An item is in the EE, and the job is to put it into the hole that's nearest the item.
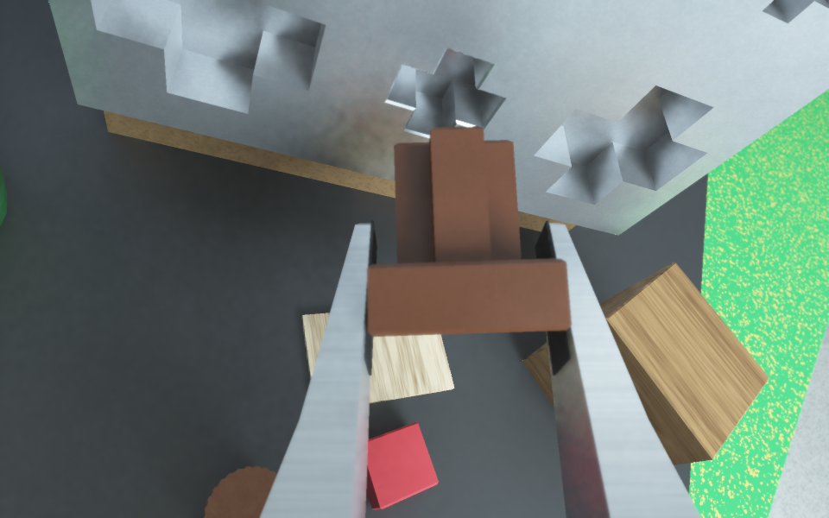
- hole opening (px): (445,100)
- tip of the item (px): (451,149)
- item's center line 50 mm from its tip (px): (460,332)
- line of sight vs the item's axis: 68°
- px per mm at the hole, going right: 3.4
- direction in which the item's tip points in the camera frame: [-0.03, -0.99, 0.16]
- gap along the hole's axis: 0.0193 m
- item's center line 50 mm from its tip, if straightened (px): (459,318)
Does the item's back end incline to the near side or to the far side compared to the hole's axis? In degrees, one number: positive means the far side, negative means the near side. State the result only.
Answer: 20
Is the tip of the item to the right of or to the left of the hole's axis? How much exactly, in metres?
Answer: right, 0.0011 m
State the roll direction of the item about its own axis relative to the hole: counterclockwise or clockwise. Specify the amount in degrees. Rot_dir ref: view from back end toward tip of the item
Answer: counterclockwise, 21°
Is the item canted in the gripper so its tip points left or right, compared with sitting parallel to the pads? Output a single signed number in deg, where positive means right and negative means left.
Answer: -2
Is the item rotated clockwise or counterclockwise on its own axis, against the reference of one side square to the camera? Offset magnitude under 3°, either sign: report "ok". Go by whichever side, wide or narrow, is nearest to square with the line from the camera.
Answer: clockwise
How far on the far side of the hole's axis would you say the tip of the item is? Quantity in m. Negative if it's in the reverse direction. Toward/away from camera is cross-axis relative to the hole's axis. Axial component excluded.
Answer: -0.0003
